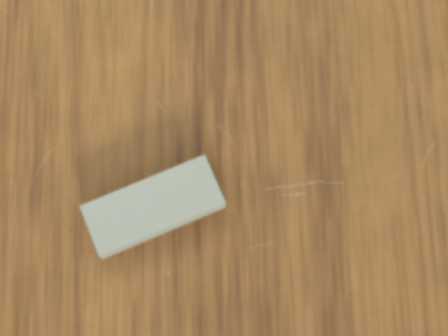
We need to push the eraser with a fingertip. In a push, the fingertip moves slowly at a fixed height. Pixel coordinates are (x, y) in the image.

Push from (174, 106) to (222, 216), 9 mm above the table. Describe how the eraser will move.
It slides, and turns clockwise by about 45° (seen from above).
